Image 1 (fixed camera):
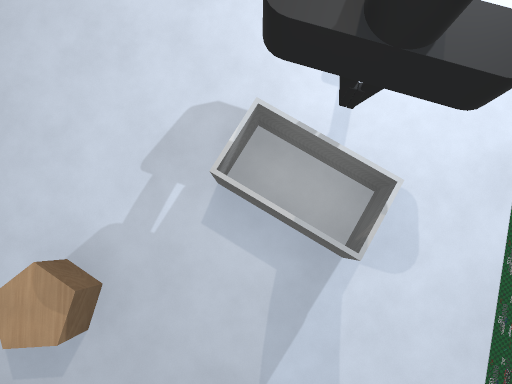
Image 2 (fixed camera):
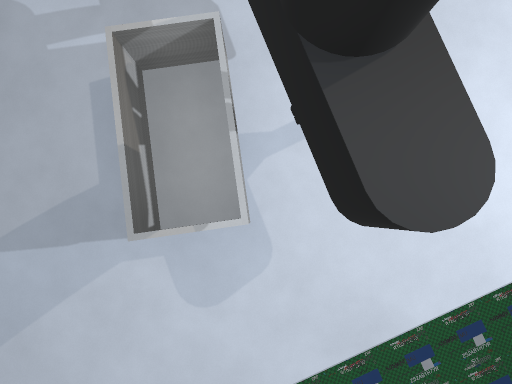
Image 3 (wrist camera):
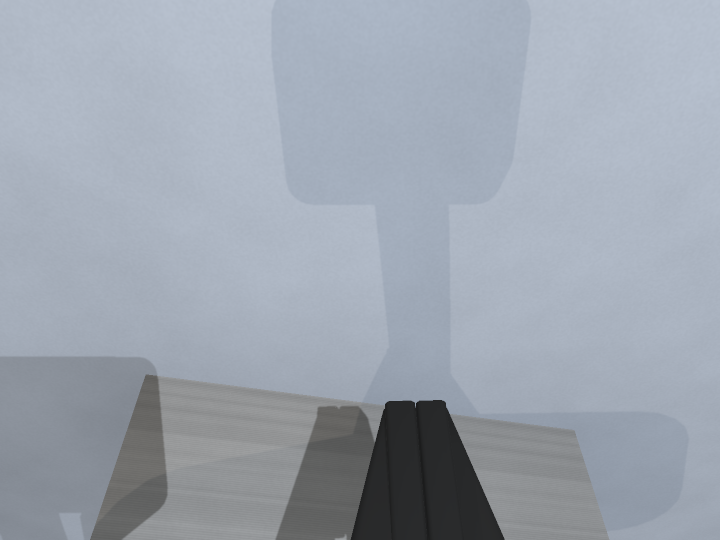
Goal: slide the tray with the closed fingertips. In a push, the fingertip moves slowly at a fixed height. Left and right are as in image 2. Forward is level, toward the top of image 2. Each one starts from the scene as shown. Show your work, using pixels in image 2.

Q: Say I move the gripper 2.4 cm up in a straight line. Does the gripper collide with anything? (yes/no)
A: Path of the gripper's tip: (298, 114) to (304, 101)
Height above the table: 3.3 cm to 5.7 cm
Nothing is in the way.
Answer: no

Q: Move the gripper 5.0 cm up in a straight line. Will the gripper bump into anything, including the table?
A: Path of the gripper's tip: (298, 114) to (312, 81)
Height above the table: 3.3 cm to 8.3 cm
Nothing is in the way.
Answer: No

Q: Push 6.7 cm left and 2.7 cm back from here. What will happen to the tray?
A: Center of mass: (186, 136)
Path: (298, 114) to (199, 153)
Looking along the push, its line passes 1.8 cm left of the center of mass.
Pushing on the left turns it clockwise.
Answer: It slides, and turns clockwise by about 10° (seen from above).

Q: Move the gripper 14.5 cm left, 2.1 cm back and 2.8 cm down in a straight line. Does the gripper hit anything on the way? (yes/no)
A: Path of the gripper's tip: (298, 114) to (104, 154)
Height above the table: 3.3 cm to 0.4 cm
After 3.9 cm, a finger hits the tray at (230, 96).
Answer: yes

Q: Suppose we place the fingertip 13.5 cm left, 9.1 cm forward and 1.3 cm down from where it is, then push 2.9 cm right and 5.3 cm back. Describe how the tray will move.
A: Center of mass: (186, 136)
Path: (113, 0) to (149, 70)
Looking along the push, its line passes 0.1 cm right of the center of mass.
That leaves almost no lever to turn it.
Answer: It slides along with almost no turn.
